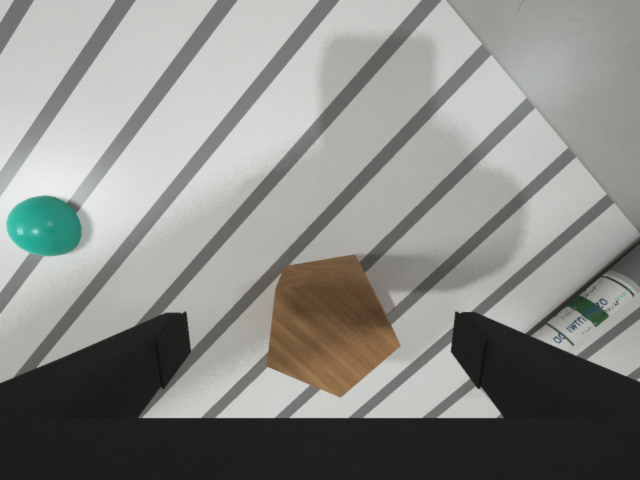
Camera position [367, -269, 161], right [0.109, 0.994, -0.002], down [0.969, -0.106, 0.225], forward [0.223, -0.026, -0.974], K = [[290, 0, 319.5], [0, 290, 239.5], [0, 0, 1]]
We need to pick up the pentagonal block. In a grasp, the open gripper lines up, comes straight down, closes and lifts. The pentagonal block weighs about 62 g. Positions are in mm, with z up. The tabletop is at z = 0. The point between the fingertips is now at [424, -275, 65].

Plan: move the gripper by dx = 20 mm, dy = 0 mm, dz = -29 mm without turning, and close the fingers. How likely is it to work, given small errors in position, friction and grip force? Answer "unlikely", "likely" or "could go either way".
could go either way
